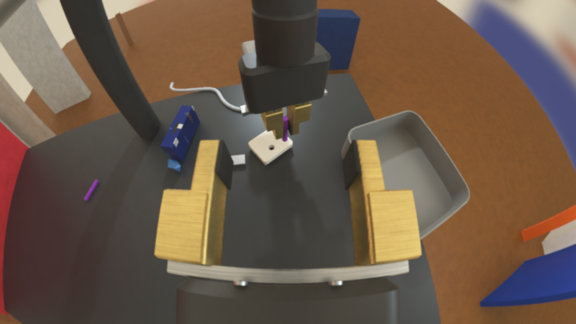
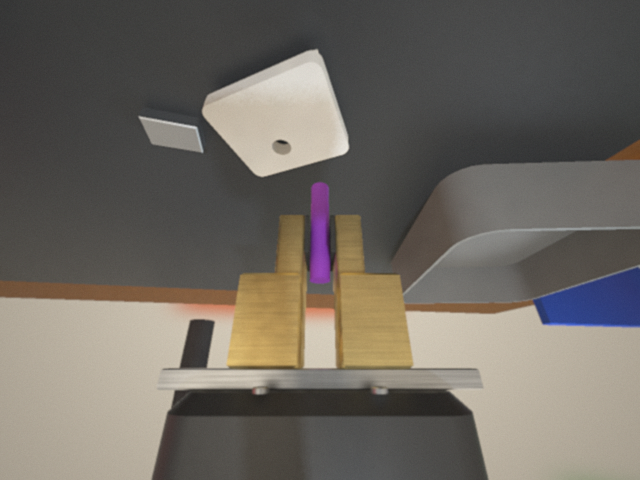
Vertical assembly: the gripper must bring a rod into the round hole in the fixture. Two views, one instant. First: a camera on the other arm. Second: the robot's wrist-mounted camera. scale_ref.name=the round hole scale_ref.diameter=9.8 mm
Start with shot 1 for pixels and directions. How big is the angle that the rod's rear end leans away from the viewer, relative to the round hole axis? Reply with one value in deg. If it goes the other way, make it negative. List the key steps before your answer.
Tip at [284, 139]
30 mm back along its center line: [284, 126]
If it were straight, that would be at [284, 126]
The difference has a component of 0.0 px away from the viewer
At about 0.59 px/mm, that's 0.0 / 0.59 = 0.0 mm
Its rear end leans asin(0.0 / 30) = 0° that way
So: 0
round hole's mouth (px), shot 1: [271, 147]
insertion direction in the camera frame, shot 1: [-0.01, 0.48, 0.88]
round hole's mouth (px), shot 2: [281, 147]
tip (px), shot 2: [319, 188]
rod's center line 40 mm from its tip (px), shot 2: [319, 264]
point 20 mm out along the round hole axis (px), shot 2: [278, 178]
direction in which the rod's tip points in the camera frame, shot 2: [0.00, -0.89, 0.45]
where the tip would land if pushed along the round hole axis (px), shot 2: [319, 156]
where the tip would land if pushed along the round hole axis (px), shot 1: [284, 147]

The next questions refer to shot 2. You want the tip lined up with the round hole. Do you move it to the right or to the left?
left

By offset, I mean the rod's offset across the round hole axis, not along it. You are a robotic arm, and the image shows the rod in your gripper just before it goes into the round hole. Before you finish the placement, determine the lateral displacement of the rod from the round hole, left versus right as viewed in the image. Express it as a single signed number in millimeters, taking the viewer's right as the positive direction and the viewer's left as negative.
+19.9 mm
